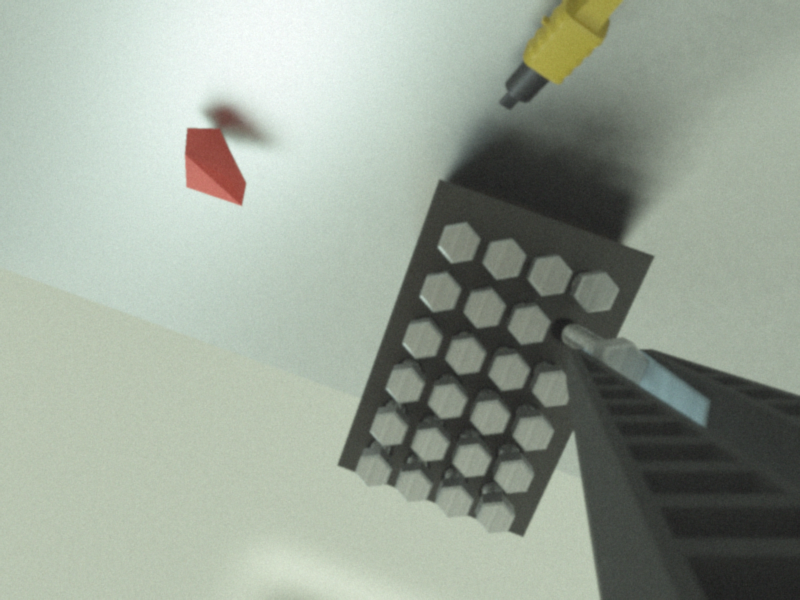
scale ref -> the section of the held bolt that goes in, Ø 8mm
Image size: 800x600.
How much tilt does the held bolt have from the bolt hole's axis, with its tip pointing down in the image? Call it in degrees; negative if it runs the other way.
2
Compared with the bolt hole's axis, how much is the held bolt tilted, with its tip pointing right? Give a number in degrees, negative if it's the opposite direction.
-6
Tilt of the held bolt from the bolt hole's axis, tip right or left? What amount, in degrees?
left, 6°
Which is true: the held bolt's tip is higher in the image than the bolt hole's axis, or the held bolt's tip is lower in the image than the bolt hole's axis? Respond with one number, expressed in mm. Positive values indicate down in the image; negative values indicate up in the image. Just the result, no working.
-1.6
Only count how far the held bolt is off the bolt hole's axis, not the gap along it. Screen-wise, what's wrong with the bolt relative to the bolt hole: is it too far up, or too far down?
It's too far up on the screen.
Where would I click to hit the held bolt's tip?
(573, 334)
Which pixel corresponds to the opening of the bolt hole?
(564, 330)
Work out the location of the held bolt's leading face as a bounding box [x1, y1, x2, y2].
[561, 323, 584, 345]
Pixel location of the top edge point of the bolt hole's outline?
(565, 318)
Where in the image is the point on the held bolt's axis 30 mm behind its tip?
(609, 358)
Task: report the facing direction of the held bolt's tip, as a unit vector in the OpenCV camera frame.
[0.00, -0.16, 0.99]
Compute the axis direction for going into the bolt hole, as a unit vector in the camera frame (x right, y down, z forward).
[0.11, -0.19, 0.98]
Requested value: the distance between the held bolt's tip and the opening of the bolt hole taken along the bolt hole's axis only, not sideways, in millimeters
12.6 mm
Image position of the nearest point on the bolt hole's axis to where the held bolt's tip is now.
(572, 339)
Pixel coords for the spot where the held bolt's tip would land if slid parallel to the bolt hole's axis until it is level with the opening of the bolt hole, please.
(565, 326)
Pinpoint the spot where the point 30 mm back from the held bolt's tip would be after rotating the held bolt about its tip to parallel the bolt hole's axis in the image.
(597, 361)
